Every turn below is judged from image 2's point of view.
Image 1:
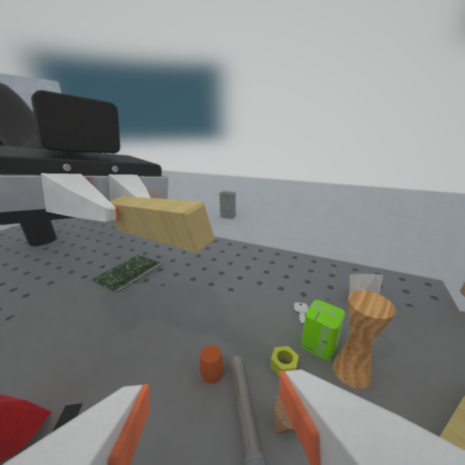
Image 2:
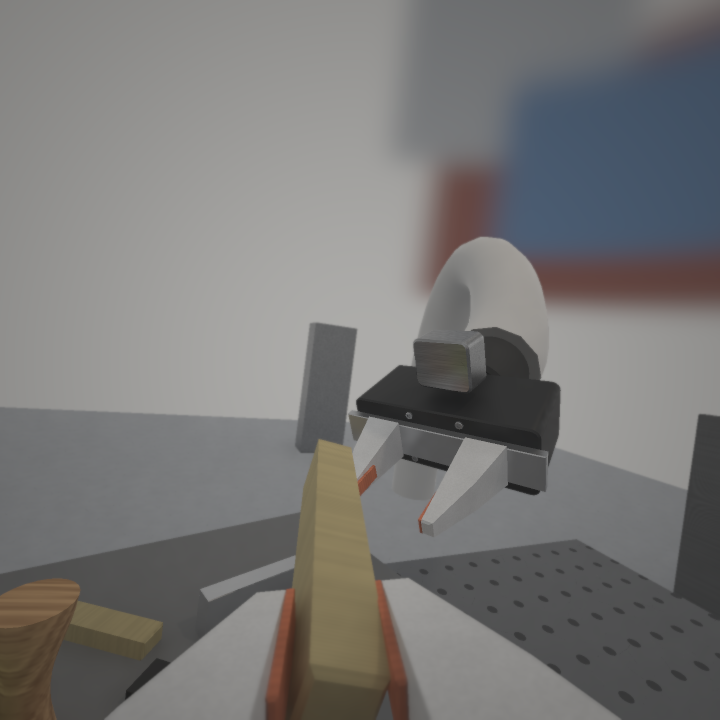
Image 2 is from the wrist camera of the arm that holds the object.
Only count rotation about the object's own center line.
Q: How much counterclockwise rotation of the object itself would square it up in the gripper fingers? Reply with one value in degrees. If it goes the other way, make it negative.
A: 19

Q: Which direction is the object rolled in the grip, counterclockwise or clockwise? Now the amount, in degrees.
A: clockwise, 19°
